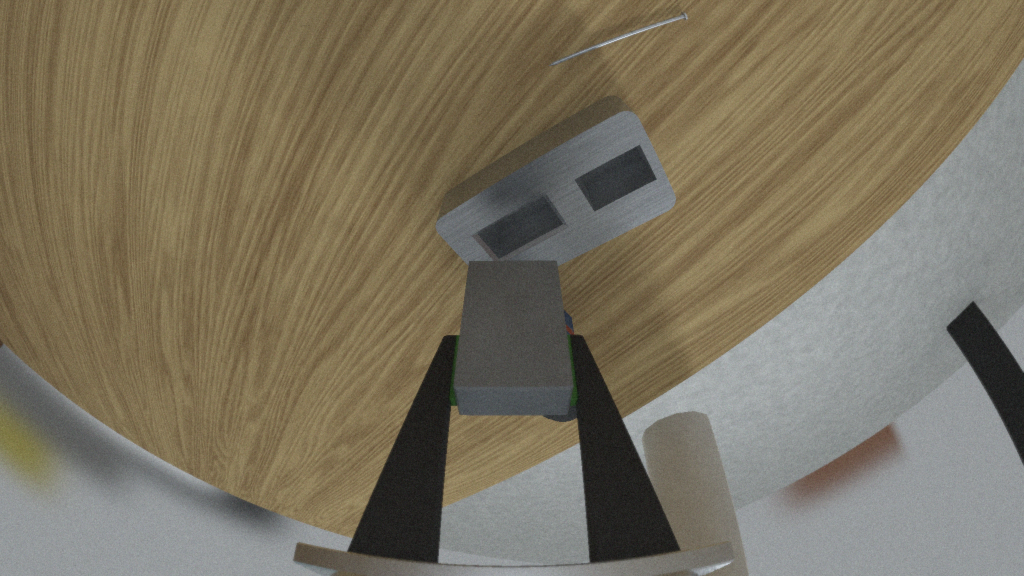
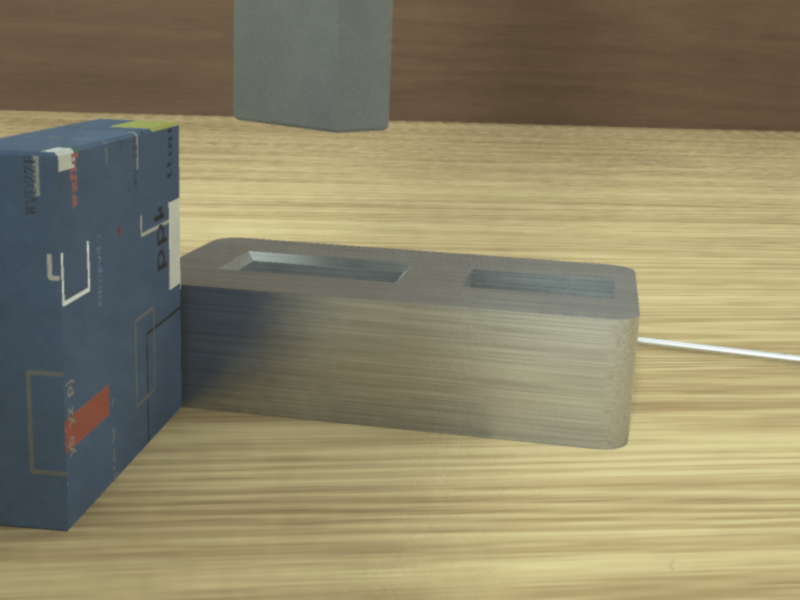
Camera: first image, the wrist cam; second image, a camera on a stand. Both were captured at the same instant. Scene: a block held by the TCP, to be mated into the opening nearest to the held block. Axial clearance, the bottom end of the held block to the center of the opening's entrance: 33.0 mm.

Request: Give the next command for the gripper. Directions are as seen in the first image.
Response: Turn the block 33.5° anticlockwise, as seen from its back end. Move the block 3.5 mm to the right. Then guide it straight in.
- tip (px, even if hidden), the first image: [513, 274]
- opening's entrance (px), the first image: [520, 231]
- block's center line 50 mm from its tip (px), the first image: [513, 370]
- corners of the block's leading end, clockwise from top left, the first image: [471, 261], [554, 261], [552, 287], [473, 288]
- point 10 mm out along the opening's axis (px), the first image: [520, 242]
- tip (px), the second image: [309, 125]
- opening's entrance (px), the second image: [318, 266]
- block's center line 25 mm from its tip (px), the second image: [311, 14]
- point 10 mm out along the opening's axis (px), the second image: [319, 224]
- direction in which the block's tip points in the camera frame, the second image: [-0.04, 0.97, 0.24]
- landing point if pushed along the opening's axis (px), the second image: [306, 263]
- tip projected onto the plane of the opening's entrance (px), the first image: [512, 232]
